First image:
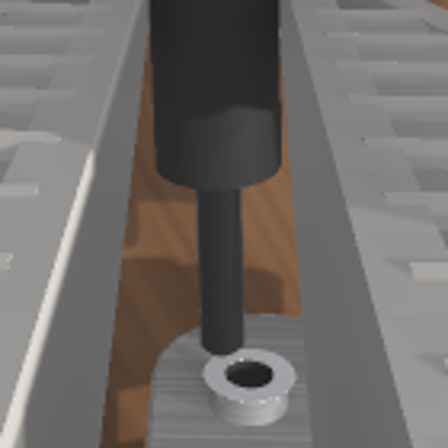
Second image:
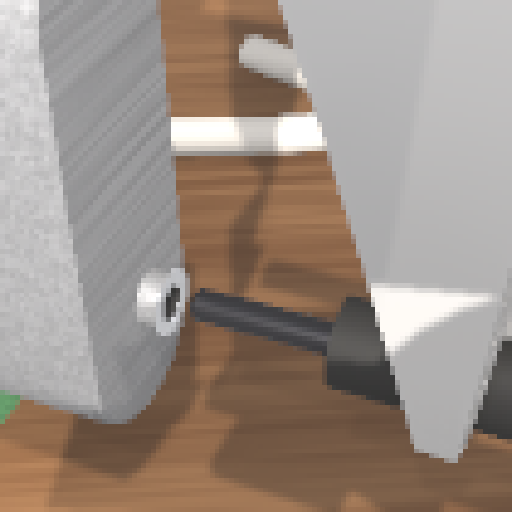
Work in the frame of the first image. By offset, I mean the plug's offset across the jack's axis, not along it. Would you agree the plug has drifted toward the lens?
No

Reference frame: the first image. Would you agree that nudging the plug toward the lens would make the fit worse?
No

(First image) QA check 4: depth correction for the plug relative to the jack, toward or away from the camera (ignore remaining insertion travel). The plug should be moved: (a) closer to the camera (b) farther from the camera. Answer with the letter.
a

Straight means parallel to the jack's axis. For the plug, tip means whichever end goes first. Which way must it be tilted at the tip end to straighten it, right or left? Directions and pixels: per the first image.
left

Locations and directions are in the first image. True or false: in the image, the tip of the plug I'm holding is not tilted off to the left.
True

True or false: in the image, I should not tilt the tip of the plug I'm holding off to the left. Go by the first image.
False

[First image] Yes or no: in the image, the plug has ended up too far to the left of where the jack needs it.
Yes

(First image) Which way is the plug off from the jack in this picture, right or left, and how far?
Left, 2.5 mm

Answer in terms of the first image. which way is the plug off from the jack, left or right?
left
